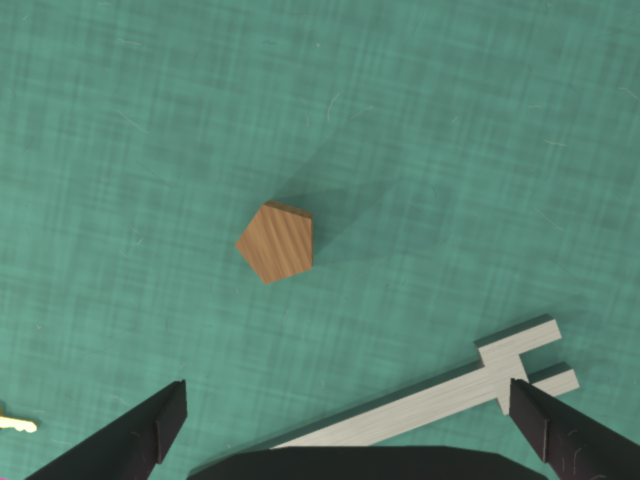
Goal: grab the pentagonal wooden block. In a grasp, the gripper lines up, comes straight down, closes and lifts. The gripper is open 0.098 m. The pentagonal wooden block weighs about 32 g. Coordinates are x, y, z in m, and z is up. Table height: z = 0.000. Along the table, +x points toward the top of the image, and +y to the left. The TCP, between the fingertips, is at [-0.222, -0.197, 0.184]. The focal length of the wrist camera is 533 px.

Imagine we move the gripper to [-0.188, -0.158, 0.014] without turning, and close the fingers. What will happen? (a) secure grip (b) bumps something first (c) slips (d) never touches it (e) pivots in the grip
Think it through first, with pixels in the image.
Open fingertips: [194, 223] and [354, 221]
Their height above the table: 0.014 m
Way in: clear.
The fingers overlap it by 0.024 m from their tips.
Width at the pads: 0.040 m
Once gripped, the pads press on it about 20° from head-on.
Weight: about 32 g
Center of mass: [280, 239], 0.011 m horizontally from the middle of where it's gripped
The pads can hold that.
Answer: a
